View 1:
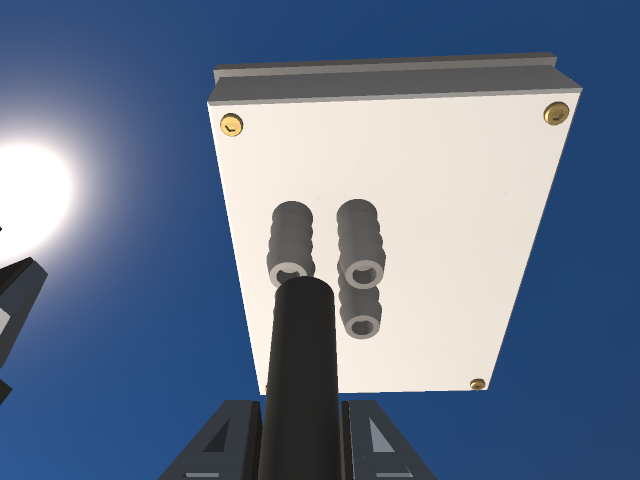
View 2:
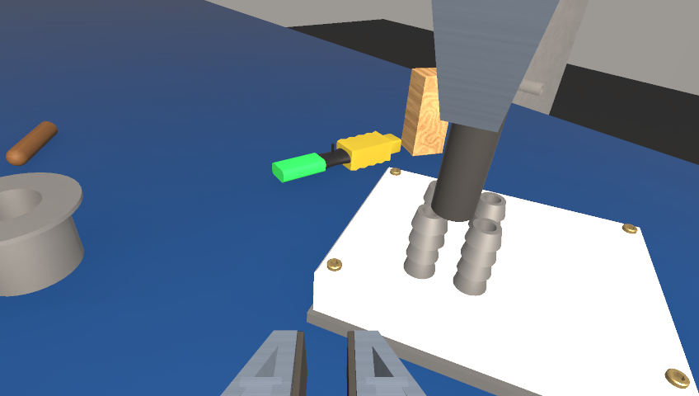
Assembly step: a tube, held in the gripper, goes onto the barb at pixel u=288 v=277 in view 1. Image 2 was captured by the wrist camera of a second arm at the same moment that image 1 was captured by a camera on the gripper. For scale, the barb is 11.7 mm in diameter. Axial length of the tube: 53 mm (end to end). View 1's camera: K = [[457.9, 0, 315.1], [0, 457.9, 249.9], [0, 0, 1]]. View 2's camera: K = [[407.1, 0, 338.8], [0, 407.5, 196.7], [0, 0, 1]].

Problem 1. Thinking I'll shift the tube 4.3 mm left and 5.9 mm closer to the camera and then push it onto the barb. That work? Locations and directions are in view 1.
Yes. It's already straight, so go ahead.

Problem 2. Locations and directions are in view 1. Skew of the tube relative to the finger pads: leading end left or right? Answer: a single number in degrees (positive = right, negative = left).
0
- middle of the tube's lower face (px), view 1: [305, 296]
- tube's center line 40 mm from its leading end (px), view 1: [300, 453]
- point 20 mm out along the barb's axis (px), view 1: [283, 340]
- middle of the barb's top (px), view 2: [431, 211]
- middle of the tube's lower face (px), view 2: [452, 209]
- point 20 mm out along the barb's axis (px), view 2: [442, 157]
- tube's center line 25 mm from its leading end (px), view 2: [471, 142]
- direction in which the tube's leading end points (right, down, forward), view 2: [-0.08, 0.83, 0.55]
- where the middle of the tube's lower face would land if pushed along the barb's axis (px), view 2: [452, 210]
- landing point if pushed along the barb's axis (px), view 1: [305, 295]

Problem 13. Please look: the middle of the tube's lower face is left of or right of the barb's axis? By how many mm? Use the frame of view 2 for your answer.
right, 6.6 mm

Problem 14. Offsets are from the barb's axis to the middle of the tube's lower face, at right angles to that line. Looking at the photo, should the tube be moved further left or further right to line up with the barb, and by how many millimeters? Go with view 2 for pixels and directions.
Further left, 6.6 mm
